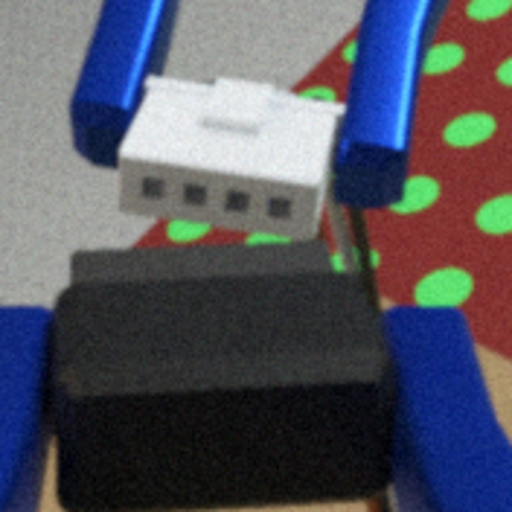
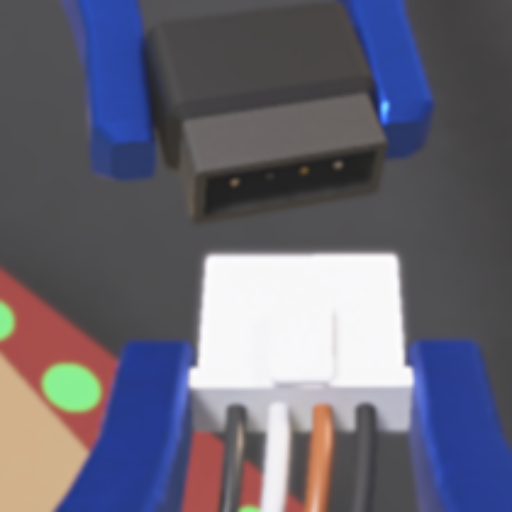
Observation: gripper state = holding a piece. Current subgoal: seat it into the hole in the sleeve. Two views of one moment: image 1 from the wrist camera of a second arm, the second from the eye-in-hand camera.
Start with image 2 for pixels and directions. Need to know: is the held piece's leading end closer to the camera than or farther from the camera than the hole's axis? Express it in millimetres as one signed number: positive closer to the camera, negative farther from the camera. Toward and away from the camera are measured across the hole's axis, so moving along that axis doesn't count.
3.5
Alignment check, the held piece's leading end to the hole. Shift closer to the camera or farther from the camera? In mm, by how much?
Farther, 3.5 mm
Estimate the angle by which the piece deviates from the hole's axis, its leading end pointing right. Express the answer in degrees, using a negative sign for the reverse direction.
14
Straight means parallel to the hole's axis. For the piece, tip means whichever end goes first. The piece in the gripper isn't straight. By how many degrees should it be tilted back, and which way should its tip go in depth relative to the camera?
11°, tip toward the camera
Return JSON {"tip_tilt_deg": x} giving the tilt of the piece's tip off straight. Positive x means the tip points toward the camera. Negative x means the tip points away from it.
{"tip_tilt_deg": -11}
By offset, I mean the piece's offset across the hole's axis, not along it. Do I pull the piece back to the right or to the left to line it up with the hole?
right
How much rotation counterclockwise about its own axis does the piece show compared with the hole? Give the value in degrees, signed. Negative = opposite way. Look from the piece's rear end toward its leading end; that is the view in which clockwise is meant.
4
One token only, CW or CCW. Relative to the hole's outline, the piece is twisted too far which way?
CCW
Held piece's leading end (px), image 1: (215, 198)
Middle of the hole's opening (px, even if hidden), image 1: (199, 296)
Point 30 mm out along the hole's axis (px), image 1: (174, 165)
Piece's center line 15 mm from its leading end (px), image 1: (241, 128)
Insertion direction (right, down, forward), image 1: [0.10, 0.19, -0.98]
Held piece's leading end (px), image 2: (301, 275)
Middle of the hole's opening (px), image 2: (290, 183)
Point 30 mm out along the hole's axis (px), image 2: (367, 414)
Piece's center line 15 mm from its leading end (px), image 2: (301, 394)
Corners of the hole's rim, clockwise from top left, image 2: (206, 177), (377, 149), (369, 188), (203, 217)
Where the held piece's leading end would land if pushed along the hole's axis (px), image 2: (268, 171)
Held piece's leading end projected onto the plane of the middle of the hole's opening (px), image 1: (231, 264)
